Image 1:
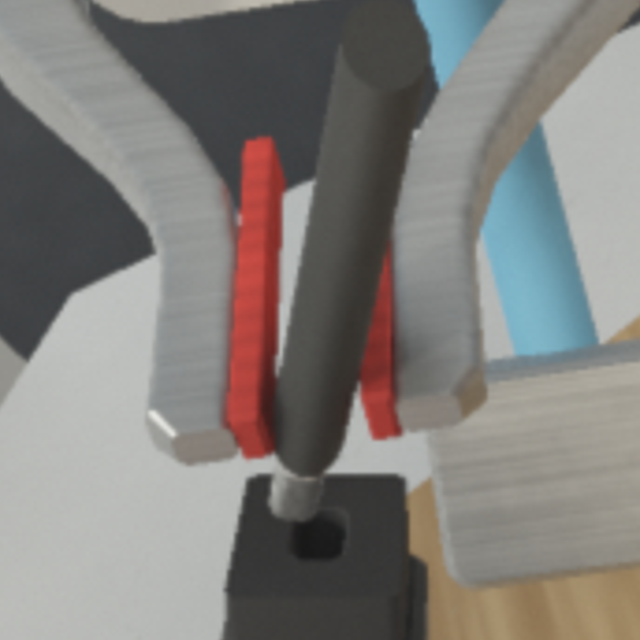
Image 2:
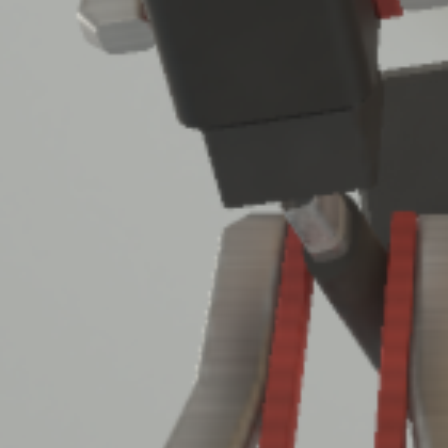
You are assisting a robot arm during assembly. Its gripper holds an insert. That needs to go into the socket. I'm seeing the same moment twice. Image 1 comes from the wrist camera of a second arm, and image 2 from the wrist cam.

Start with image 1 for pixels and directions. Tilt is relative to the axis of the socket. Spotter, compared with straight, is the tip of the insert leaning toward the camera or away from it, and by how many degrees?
Away from the camera, 12°
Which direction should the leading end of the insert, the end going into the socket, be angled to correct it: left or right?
right
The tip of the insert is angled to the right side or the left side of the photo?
It is angled to the left side.
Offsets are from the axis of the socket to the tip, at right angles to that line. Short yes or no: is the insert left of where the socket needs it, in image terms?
Yes
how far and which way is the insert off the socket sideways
2 mm left
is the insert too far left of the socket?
yes
